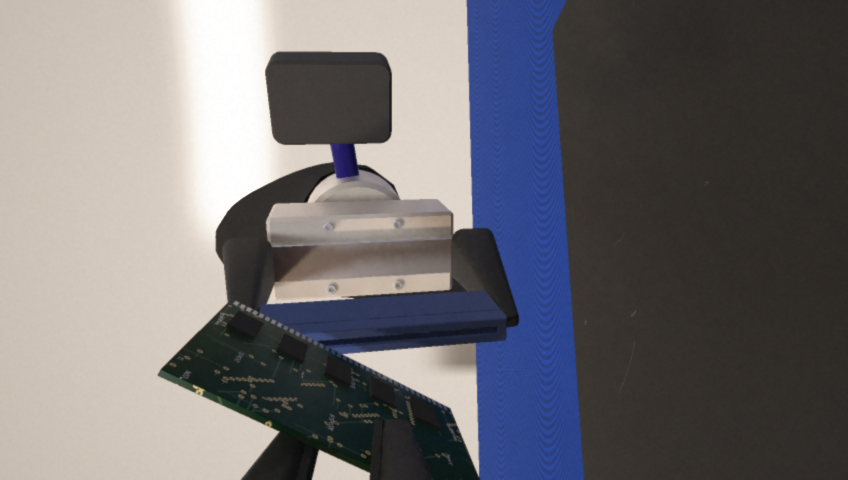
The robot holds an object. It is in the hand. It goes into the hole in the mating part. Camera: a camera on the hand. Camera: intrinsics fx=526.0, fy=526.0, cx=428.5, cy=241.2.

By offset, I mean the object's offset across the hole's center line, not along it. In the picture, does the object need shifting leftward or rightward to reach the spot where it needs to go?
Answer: It needs shifting rightward.
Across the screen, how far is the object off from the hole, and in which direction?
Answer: 14 mm to the left
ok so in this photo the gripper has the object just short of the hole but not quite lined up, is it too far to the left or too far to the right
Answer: too far to the left
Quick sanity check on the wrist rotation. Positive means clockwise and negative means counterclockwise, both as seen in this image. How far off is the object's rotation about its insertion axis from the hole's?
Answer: 31°
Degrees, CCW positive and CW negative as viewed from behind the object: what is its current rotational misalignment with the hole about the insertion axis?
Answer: -31°
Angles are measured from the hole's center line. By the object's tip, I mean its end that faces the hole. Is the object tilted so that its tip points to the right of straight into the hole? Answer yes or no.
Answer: yes
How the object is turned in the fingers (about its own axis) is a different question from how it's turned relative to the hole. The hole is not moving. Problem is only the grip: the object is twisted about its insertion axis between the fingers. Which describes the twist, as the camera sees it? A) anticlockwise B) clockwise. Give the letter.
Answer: B
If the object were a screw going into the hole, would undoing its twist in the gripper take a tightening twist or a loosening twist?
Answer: It would take a loosening twist of 30 degrees.
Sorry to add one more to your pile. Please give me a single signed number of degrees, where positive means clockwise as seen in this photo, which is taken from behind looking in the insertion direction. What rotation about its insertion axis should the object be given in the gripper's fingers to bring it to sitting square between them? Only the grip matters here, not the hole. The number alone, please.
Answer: -30
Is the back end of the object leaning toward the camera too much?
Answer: Yes
